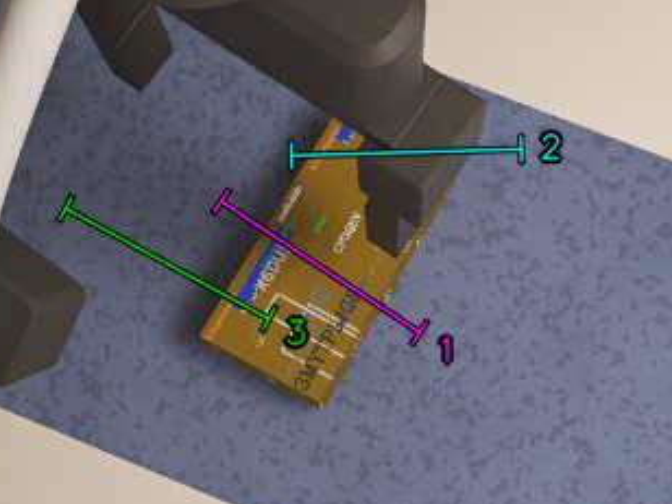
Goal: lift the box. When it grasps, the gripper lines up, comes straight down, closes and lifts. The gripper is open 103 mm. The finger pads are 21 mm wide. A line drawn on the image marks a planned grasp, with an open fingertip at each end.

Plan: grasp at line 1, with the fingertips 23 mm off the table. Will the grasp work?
Yes
